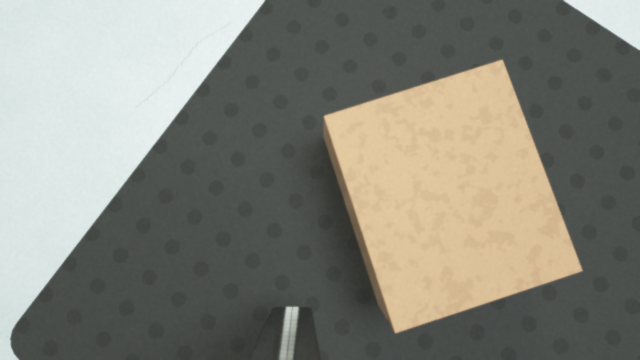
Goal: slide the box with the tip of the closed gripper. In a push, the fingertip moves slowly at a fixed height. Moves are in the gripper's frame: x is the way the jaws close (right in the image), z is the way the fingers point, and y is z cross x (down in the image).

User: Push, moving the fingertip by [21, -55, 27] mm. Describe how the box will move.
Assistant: It slides, and turns clockwise by about 20° (seen from above).

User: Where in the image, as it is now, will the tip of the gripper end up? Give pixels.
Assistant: [351, 138]

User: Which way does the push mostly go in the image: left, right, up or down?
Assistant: up

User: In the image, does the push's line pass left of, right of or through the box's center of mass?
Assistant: Left of it
